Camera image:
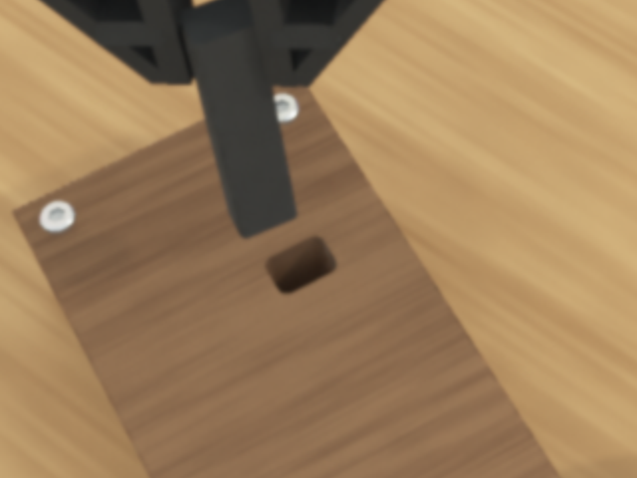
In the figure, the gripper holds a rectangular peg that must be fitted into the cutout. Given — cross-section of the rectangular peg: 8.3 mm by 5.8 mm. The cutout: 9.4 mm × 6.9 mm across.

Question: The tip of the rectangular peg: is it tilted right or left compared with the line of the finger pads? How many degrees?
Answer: 1° left

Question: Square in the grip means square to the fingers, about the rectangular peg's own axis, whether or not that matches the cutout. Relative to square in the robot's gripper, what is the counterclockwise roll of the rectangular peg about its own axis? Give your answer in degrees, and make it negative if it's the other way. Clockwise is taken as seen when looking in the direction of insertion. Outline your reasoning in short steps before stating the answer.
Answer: Across its tip, its midline runs from (234, 224) to (291, 201)
Square in the fingers, that would run from (232, 211) to (293, 213)
So it's rolled about 29° counterclockwise
Answer: 29

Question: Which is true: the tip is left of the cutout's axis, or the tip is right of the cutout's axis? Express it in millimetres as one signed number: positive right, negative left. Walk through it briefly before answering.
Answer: Tip at (262, 212), cutout at (301, 264)
Gap along the axis ≈ 20.3 mm
Pushed straight in, it lands at (283, 285)
Its miss has a component of 22.2 px left
Scale that way ≈ 7.02 px/mm
Offset = 22.2 / 7.02 = 3.2 mm
Answer: -3.2

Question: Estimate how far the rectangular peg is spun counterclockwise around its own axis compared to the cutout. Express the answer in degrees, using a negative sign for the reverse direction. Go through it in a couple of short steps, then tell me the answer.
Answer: Across its tip, its midline runs from (234, 224) to (291, 201)
Matched to the cutout, that would run from (234, 226) to (290, 199)
So it's rolled about 3° clockwise
Answer: -3

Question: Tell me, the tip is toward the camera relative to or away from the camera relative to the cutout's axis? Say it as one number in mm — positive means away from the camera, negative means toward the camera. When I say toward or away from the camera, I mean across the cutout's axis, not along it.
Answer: -2.6

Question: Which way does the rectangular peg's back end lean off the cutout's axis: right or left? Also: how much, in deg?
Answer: 2° right

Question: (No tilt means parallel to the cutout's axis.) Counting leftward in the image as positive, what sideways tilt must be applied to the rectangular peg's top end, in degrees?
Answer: 2°

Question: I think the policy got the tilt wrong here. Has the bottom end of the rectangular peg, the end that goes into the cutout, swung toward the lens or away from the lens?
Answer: toward

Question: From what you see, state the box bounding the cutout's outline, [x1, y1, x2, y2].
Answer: [261, 232, 341, 297]

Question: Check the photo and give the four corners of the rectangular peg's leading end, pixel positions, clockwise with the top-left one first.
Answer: (226, 208), (283, 185), (299, 217), (242, 240)

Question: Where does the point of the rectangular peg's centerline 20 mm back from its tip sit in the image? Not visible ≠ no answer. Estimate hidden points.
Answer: (242, 123)

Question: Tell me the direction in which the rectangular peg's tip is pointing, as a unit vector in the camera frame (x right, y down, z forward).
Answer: [0.00, 0.55, 0.84]
